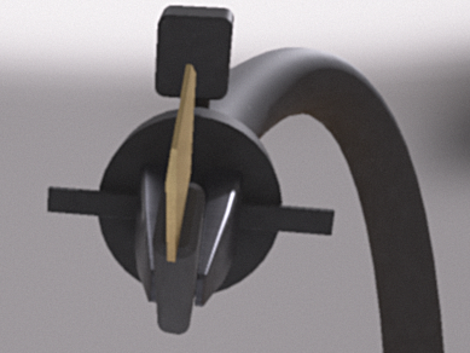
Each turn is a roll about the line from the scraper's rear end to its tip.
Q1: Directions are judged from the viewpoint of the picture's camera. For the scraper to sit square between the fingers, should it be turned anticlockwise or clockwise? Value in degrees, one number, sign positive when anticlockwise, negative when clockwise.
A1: 4
